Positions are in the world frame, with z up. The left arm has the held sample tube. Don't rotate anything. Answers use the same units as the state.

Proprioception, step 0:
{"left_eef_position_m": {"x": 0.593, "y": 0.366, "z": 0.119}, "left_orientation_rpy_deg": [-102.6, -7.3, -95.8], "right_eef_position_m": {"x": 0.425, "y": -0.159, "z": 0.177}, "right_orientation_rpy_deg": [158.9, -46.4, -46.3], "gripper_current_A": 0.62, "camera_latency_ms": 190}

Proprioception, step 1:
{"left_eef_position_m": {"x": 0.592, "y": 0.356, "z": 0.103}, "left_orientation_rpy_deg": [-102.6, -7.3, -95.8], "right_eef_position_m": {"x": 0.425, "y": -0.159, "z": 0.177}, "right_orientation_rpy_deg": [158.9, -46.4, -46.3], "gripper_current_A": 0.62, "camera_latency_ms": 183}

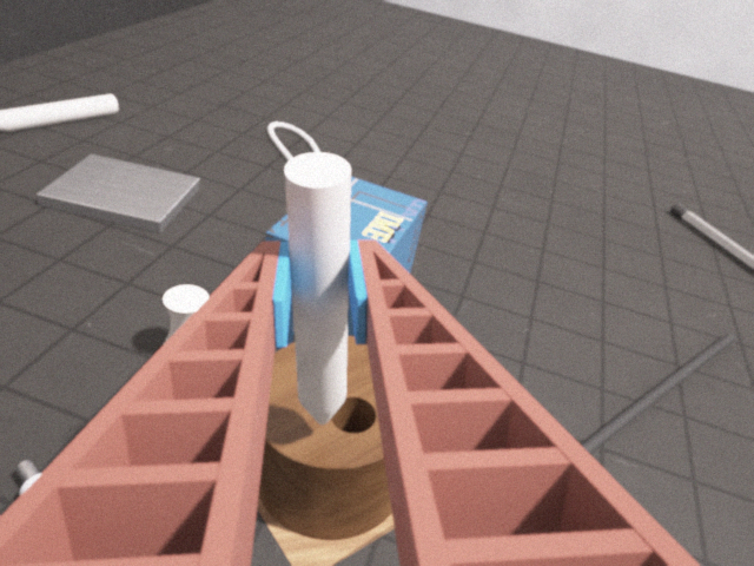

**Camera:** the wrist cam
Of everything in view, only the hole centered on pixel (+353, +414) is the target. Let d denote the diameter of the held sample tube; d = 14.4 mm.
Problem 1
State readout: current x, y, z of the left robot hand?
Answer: {"x": 0.592, "y": 0.356, "z": 0.103}
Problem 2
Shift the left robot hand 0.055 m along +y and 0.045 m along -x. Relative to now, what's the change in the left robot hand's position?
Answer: {"x": -0.045, "y": 0.055, "z": 0.000}
